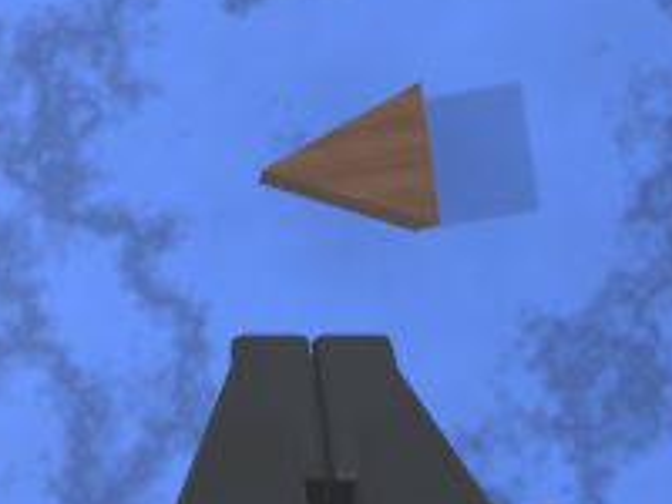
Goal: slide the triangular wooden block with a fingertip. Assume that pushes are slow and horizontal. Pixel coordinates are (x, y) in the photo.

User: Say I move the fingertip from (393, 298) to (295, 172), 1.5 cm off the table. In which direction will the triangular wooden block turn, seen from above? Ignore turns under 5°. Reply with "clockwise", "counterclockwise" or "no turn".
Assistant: clockwise
